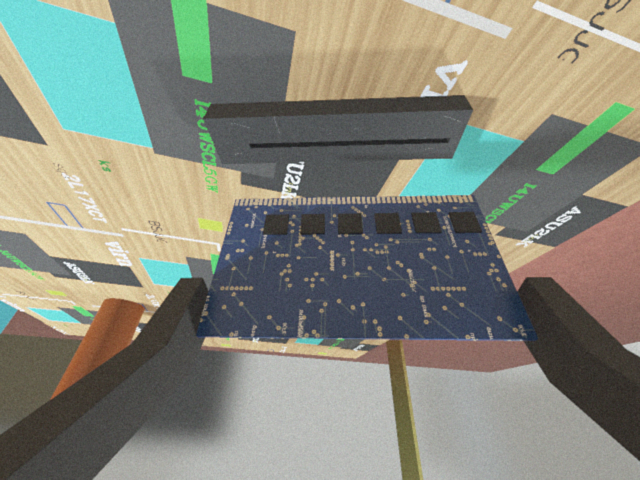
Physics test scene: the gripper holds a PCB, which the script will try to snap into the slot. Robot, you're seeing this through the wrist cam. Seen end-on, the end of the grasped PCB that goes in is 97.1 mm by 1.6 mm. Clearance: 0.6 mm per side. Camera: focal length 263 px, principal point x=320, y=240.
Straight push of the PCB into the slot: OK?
Yes. It's lined up and straight, so guide it straight in.
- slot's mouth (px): x=347, y=143
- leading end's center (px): x=351, y=197
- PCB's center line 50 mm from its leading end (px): x=359, y=317
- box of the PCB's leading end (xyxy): [241, 194, 467, 201]
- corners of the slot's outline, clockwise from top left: x=251, y=143, x=447, y=138, x=445, y=143, x=253, y=148
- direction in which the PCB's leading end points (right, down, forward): [0.02, -0.81, 0.58]
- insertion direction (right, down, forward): [0.02, -0.81, 0.58]
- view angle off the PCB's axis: 45.6°
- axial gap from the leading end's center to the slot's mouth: 37.2 mm
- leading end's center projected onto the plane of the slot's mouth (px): x=348, y=143
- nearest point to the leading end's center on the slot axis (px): x=351, y=197
